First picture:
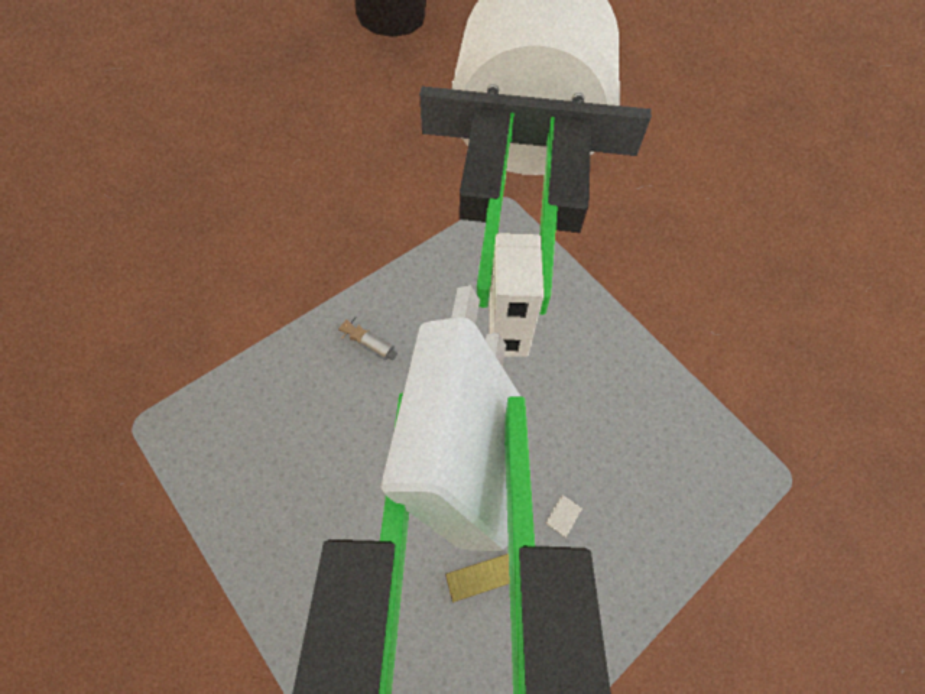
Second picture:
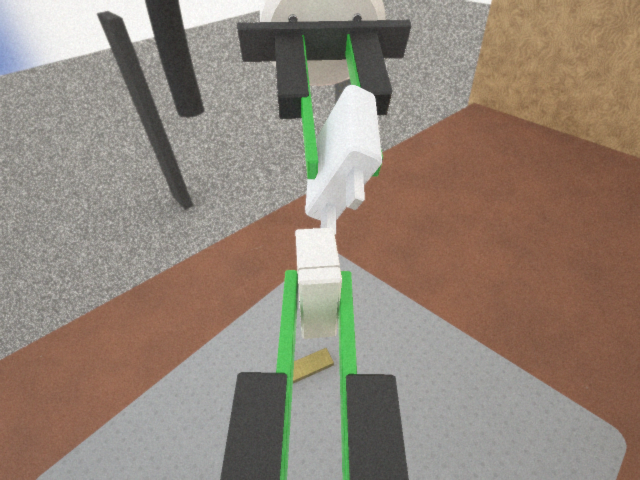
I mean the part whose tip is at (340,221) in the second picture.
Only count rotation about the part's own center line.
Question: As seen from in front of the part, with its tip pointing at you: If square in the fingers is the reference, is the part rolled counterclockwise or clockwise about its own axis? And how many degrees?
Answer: clockwise, 24 deg

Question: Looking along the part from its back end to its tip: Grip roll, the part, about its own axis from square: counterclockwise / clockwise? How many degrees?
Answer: counterclockwise, 24 deg

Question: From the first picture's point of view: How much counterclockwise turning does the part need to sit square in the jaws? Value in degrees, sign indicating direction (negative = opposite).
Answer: -24
